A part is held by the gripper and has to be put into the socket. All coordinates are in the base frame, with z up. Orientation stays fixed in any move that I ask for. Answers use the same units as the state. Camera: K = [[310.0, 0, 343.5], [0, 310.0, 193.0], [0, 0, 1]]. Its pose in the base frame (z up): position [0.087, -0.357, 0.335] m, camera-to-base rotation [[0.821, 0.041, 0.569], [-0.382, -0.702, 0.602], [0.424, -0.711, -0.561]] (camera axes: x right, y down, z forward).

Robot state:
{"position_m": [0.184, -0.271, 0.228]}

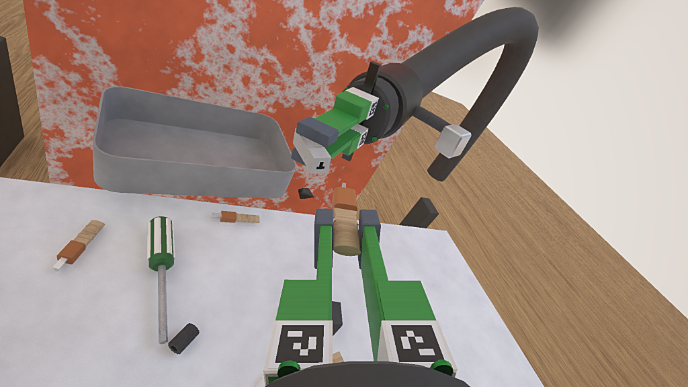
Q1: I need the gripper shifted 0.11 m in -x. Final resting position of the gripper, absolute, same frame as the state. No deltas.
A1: [0.074, -0.271, 0.228]
